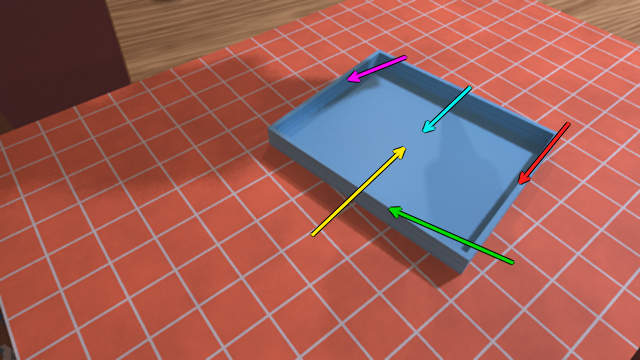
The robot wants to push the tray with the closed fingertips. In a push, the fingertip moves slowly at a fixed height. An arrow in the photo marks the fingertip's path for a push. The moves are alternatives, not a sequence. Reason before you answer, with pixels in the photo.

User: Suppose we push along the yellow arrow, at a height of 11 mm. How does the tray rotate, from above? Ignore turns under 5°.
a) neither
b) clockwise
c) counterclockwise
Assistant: Center of mass: (410, 143)
Path: (312, 234) to (403, 148)
Looking along the push, its line passes 1 mm right of the center of mass.
That leaves almost no lever to turn it.
Answer: a

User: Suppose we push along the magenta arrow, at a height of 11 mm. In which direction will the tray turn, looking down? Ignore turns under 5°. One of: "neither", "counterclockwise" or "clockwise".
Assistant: Center of mass: (410, 143)
Path: (405, 57) to (349, 79)
Looking along the push, its line passes 95 mm right of the center of mass.
Pushing on the right turns it counterclockwise.
Answer: counterclockwise
